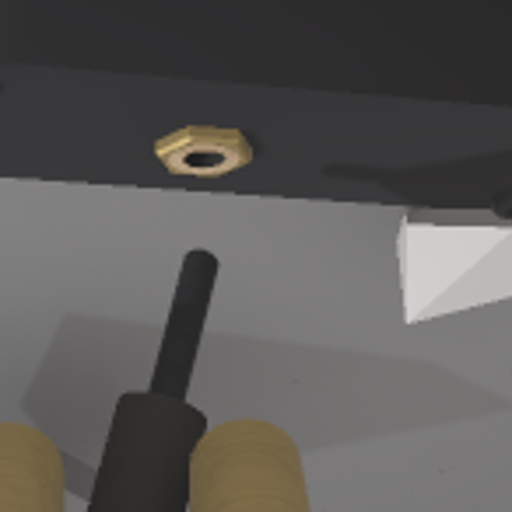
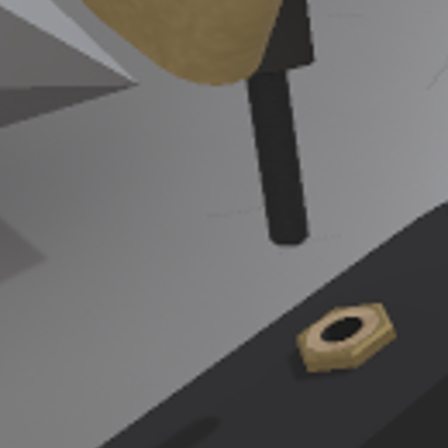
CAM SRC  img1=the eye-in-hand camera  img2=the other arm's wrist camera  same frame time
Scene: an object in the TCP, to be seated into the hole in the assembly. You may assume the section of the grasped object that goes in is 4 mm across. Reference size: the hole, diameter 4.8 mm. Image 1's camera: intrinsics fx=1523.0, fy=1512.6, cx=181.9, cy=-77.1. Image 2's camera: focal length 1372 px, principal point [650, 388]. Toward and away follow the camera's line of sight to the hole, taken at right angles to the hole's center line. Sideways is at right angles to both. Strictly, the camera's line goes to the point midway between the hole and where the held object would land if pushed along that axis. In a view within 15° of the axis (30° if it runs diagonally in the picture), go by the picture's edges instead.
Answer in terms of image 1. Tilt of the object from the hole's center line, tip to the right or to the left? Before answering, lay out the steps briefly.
Tip at [203, 255]
20 mm back along its center line: [157, 430]
If it were straight, that would be at [209, 441]
The difference has a component of 50.7 px to the left
At about 9.82 px/mm, that's 50.7 / 9.82 = 5.2 mm
Its tail end leans asin(5.2 / 20) = 15° that way, so its tip points to the right
Answer: Right
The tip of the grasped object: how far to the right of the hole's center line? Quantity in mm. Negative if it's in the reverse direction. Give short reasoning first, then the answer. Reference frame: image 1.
Tip at [203, 255], hole at [204, 159]
Gap along the axis ≈ 10.4 mm
Pushed straight in, it lands at [200, 167]
Its miss has a component of 4.0 px to the left
Scale that way ≈ 8.9 px/mm
Offset = 4.0 / 8.9 = 0.4 mm
Answer: -0.4
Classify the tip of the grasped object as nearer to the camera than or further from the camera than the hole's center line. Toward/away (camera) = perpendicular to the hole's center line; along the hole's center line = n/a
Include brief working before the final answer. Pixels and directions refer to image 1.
Image 1: tip at [203, 255], hole at [204, 159]
Image 2: tip at [290, 242], hole at [342, 329]
Let g be the gap along the axis, d the offset away from image 1's camera, and s the offset to the right in image 1
s ≈ -0.5 mm
In image 1 it looks 10.4 mm out along the axis: 0.91 g + 0.41 d = 10.4
In image 2 it looks -1.3 mm across the axis (right is positive): -0.7 d - 0.72 s = -1.3
Solving: g = 10.4 mm, d = 2.4 mm
Answer: Further
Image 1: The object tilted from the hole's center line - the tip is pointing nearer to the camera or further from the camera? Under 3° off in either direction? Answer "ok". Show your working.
If it were straight, the object would be seen about 70° from end-on
It's seen about 65° from end-on
Its tail end leans 70 - 65 = 5° nearer to the camera, so its tip points further from the camera
Answer: Further
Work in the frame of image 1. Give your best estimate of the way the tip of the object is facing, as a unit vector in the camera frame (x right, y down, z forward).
[0.24, -0.76, 0.60]
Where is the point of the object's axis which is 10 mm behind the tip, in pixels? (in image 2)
[276, 145]
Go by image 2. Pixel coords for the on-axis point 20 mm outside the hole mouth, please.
[268, 160]
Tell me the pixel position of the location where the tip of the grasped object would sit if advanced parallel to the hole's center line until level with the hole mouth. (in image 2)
[327, 326]
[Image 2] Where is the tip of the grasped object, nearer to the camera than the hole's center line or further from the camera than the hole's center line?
Further
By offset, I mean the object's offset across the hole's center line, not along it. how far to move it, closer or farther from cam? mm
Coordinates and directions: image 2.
closer, 2.0 mm
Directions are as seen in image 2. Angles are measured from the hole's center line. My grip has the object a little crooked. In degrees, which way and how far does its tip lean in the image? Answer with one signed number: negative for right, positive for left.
15°
